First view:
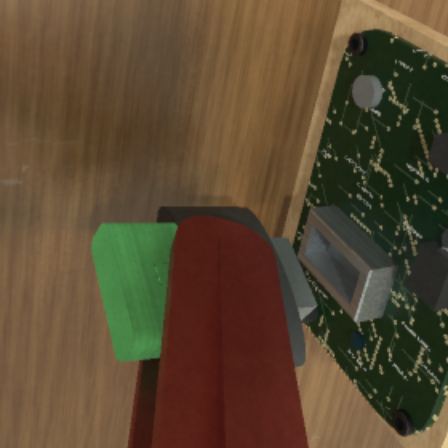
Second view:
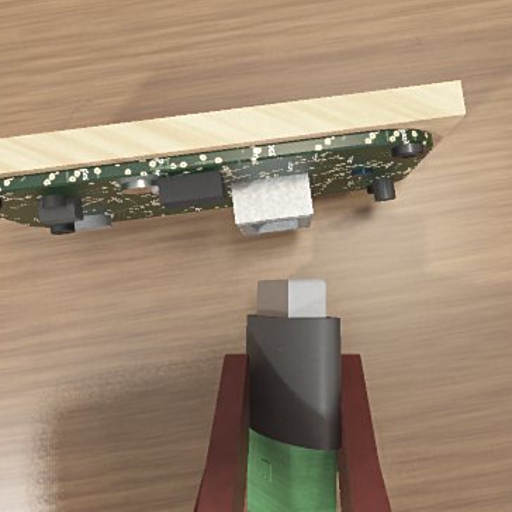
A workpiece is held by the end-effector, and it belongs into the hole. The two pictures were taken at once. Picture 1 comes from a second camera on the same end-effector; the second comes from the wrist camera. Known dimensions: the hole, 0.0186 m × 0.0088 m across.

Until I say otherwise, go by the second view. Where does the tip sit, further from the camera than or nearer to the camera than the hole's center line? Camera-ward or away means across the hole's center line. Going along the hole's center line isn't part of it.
Nearer
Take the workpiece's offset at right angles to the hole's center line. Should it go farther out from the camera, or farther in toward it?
Farther out from the camera, 1.6 mm.
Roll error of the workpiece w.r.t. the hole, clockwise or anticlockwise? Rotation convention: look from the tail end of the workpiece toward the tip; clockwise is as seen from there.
Clockwise
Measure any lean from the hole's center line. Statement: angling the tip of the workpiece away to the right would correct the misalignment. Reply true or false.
false
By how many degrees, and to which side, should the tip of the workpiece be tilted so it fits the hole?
7° to the left
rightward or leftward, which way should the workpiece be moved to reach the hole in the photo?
leftward
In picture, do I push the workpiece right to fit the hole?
No
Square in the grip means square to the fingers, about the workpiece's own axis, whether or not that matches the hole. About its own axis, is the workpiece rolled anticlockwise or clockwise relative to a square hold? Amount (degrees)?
22 deg clockwise
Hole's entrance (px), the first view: (330, 263)
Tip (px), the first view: (294, 279)
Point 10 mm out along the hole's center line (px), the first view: (294, 269)
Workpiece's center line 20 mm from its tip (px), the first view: (218, 283)
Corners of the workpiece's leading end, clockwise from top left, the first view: (289, 239), (317, 304), (300, 321), (274, 256)
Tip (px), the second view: (289, 279)
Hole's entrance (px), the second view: (276, 226)
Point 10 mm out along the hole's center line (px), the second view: (282, 277)
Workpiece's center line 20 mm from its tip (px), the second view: (289, 386)
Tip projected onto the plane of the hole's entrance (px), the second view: (282, 225)
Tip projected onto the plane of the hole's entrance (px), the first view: (333, 272)
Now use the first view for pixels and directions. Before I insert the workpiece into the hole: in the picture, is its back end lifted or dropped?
Lifted
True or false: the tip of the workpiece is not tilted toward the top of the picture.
True
